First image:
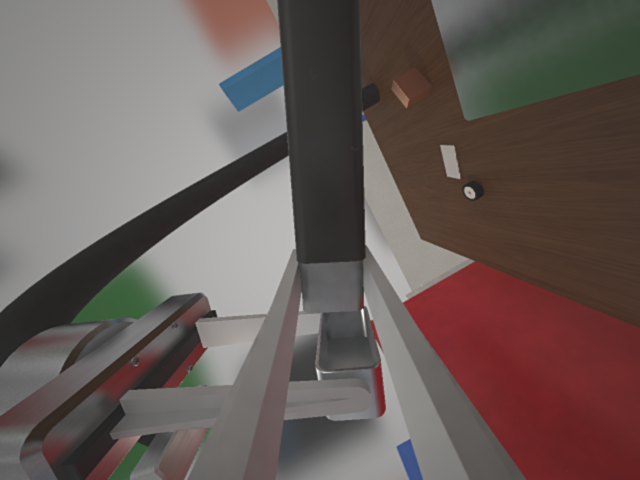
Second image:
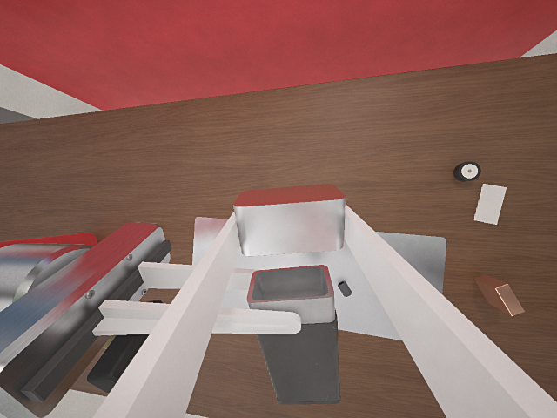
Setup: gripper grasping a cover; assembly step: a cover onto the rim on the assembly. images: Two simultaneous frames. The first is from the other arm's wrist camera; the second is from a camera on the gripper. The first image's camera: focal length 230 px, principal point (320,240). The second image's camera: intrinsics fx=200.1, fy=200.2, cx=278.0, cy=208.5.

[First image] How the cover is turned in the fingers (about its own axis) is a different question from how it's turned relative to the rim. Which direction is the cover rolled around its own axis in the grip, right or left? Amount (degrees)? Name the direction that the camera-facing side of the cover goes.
0°
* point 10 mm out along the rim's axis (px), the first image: (332,305)
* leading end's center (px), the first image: (345,331)
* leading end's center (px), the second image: (291,239)
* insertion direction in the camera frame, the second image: [0.15, 0.89, 0.43]
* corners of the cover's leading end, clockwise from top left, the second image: (248,230), (332,224), (346,250), (239,257)
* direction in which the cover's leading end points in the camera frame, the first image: [-0.15, -0.96, -0.23]
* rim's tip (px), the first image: (331,288)
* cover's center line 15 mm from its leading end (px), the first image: (348,352)
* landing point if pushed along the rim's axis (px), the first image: (343,284)
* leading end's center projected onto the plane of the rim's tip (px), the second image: (296,274)

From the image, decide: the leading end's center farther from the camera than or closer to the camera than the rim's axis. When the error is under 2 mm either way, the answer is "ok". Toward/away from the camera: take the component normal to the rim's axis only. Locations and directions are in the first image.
farther

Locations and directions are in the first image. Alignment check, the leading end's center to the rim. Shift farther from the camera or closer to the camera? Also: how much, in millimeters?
5.4 mm closer

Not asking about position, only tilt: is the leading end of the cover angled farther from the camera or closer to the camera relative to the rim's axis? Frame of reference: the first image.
closer

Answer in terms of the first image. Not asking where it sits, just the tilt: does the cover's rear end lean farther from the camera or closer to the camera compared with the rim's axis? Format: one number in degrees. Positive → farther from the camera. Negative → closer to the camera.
4
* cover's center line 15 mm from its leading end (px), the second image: (289,217)
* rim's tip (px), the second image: (289,282)

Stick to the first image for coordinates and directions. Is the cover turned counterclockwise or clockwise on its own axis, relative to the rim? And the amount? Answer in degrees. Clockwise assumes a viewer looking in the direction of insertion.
3° counterclockwise

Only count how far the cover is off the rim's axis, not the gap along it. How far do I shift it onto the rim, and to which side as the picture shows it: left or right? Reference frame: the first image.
6.7 mm to the left
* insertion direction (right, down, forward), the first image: [-0.06, -0.98, -0.17]
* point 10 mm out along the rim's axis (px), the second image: (287,271)

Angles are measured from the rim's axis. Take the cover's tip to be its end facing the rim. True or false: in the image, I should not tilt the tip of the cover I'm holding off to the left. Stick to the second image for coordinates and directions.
True

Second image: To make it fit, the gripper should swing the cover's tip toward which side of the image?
Right

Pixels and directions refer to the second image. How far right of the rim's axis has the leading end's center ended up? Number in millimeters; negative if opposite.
5.8

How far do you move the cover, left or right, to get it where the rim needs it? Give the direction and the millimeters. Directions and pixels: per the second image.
5.8 mm left
